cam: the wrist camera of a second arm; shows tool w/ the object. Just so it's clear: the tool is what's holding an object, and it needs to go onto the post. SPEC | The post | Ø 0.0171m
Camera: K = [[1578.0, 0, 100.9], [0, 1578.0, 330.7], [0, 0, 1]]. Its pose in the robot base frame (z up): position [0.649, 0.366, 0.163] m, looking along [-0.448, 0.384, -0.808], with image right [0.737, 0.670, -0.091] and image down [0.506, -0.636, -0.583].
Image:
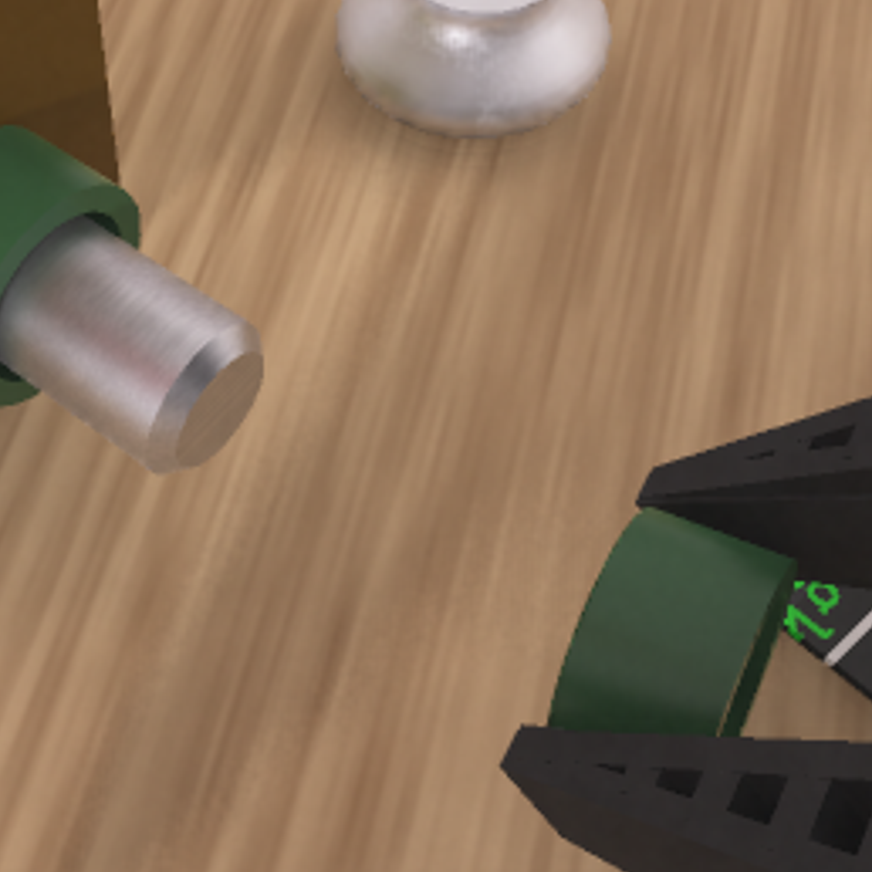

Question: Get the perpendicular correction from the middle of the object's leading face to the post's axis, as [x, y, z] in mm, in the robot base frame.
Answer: [0.0, -8.9, 12.6]
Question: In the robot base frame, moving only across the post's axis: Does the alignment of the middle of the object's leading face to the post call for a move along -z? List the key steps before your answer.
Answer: Move toward the bottom of the picture ≈ 2.5 mm, along [0.00, -0.90, -0.44]
Move to the far side ≈ -15.2 mm, along [0.00, 0.44, -0.90]
z: 2.5 × -0.44 + -15.2 × -0.9 = 12.6 mm
Answer: No
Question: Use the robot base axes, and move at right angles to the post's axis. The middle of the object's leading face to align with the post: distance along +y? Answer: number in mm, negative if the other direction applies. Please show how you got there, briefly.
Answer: Move toward the bottom of the picture ≈ 2.5 mm, along [0.00, -0.90, -0.44]
Move to the far side ≈ -15.2 mm, along [0.00, 0.44, -0.90]
y: 2.5 × -0.9 + -15.2 × 0.44 = -8.9 mm
Answer: -8.9
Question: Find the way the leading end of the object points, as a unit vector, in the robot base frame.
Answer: [-0.98, -0.16, -0.14]
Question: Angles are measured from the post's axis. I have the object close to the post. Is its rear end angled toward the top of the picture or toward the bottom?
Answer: Top
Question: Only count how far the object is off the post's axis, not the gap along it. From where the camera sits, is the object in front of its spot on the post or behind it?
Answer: behind
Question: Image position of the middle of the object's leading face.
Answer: (599, 636)
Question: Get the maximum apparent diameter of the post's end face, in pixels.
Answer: 137
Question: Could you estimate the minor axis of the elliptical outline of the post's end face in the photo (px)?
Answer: 50
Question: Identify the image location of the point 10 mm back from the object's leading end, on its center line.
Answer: (707, 680)
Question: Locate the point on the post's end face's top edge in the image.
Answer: (259, 354)
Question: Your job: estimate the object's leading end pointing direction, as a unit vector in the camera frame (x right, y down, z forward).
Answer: [-0.82, -0.31, 0.49]
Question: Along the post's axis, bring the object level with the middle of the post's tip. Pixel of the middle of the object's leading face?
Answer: (279, 420)
